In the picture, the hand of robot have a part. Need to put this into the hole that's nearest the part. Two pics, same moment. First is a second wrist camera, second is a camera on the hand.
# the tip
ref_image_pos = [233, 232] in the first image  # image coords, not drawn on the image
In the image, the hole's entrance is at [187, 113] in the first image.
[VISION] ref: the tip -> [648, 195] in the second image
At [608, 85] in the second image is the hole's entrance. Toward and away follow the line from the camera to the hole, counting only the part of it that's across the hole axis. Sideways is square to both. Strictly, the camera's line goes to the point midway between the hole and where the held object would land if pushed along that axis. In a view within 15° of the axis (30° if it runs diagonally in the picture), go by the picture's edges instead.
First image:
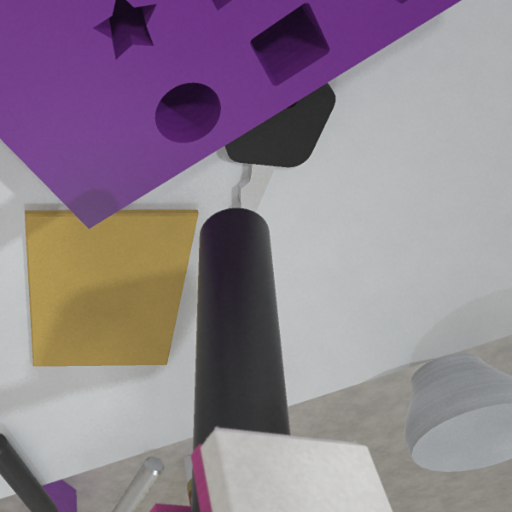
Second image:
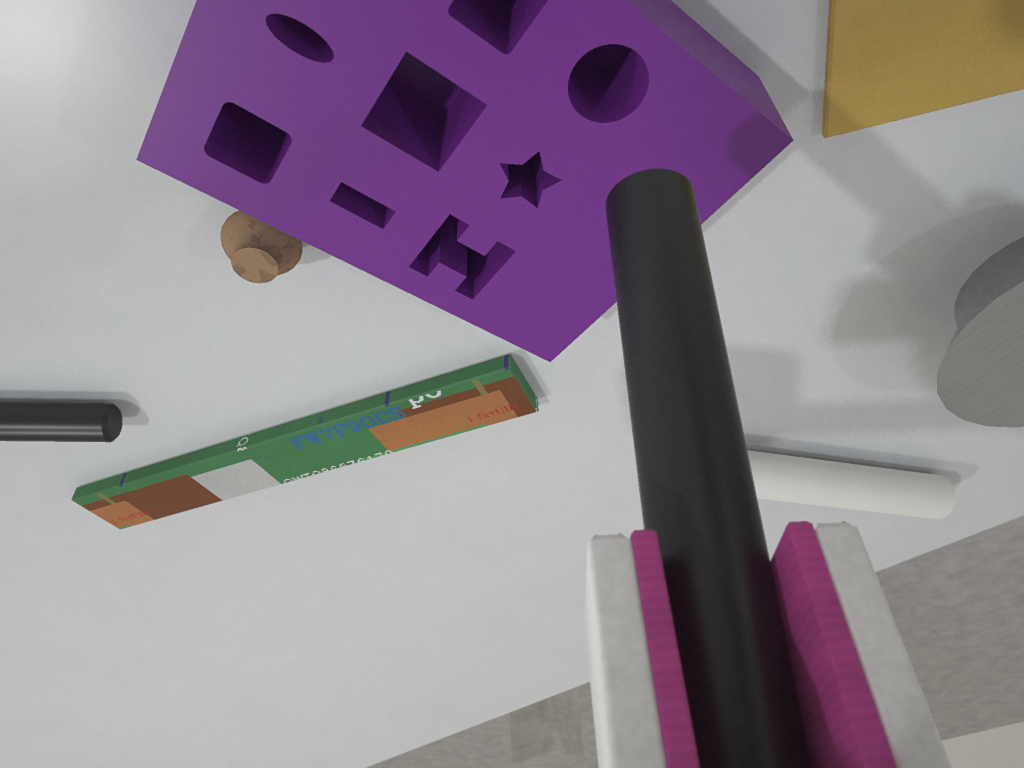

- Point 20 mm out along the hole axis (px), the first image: [202, 165]
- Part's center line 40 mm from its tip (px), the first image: [239, 403]
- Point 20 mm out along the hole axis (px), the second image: [622, 143]
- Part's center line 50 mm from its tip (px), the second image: [703, 539]
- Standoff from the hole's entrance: 39.1 mm
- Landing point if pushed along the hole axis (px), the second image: [614, 67]
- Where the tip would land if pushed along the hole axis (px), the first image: [199, 120]

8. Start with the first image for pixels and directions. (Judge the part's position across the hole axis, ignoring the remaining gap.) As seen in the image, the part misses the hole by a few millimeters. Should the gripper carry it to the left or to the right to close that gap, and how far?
To the left, 2.0 mm

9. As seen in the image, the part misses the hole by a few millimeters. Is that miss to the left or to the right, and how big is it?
To the right, 2.0 mm

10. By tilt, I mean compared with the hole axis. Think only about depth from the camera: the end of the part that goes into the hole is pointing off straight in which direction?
Away from the camera

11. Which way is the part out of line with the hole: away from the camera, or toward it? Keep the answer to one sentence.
It is out of line away from the camera.

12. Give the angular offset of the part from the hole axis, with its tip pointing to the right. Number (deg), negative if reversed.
8.6

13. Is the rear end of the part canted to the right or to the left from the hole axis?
Left

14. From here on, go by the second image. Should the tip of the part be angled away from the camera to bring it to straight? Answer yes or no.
yes

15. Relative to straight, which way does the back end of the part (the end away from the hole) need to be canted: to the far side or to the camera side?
Camera side
